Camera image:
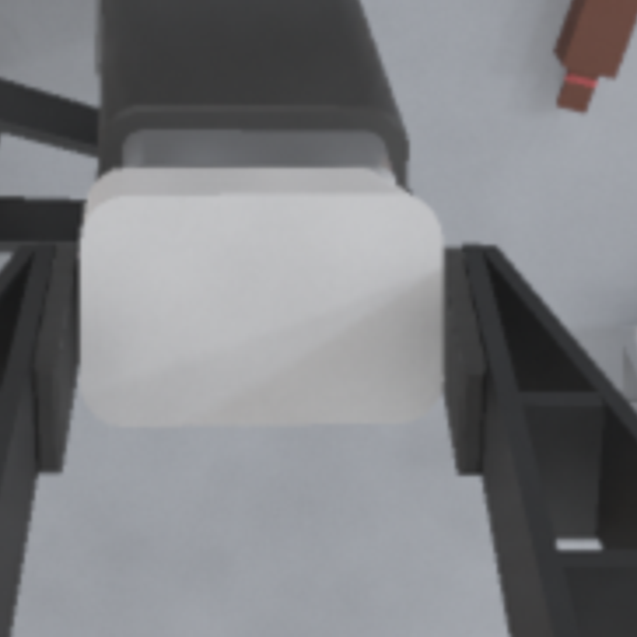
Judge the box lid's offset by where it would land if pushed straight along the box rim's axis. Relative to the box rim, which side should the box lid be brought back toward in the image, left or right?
Right

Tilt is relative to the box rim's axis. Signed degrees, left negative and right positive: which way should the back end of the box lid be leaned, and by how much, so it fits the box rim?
-3.4°

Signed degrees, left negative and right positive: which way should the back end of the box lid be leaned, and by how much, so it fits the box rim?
-3.4°

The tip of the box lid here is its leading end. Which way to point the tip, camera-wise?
Toward the camera.
